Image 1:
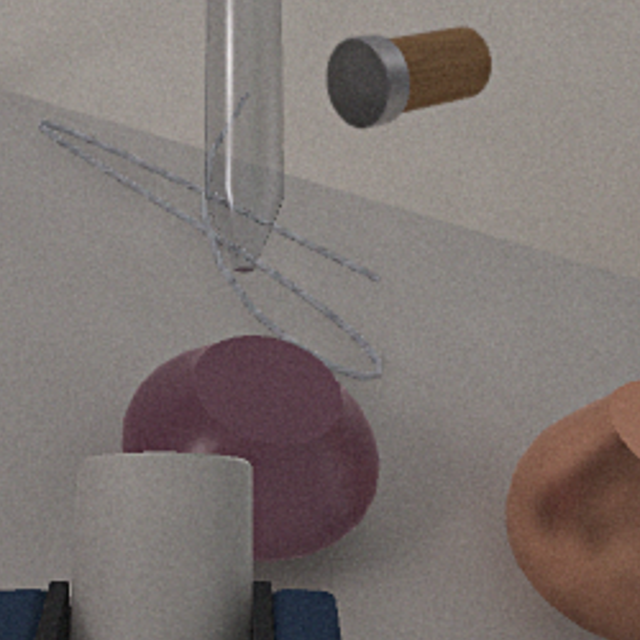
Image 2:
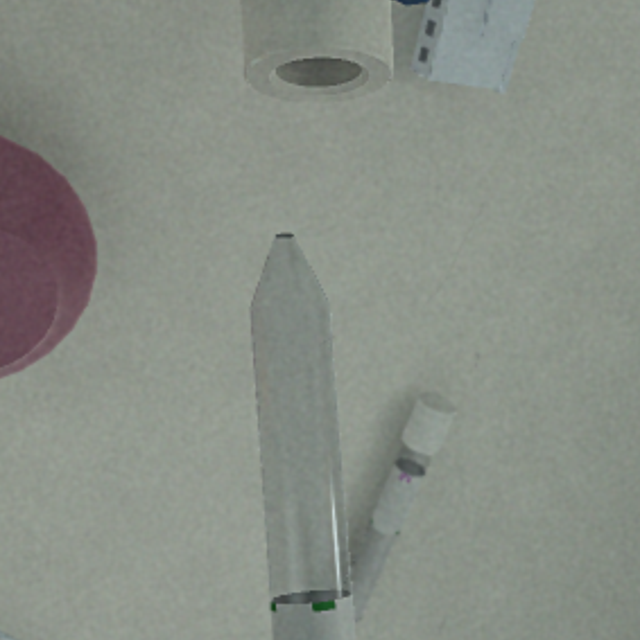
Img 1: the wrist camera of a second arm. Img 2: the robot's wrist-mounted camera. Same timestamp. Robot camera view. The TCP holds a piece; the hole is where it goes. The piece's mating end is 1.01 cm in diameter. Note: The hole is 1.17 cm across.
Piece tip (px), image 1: x=244, y=269
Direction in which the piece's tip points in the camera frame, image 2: [-0.08, -1.00, 0.05]
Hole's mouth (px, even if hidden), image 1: x=165, y=462
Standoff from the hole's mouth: 23.1 mm
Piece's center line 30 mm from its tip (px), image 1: x=243, y=48
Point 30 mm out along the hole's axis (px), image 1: x=170, y=221

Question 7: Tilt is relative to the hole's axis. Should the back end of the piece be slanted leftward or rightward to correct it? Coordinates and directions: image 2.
It should be slanted leftward.
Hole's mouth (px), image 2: x=319, y=77
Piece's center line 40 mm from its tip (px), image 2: x=308, y=553
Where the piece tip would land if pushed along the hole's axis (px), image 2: x=276, y=55
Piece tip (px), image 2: x=284, y=235
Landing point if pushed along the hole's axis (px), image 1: x=244, y=460

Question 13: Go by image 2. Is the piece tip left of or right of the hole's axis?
Left

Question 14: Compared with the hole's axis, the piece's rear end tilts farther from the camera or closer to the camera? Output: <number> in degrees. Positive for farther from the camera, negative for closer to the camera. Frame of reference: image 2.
-1.8

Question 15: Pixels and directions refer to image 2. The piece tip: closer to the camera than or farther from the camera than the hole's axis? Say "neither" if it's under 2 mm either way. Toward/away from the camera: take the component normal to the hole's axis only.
Closer

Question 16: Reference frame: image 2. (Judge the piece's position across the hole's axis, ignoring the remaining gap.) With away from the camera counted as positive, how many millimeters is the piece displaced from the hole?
-7.7 mm
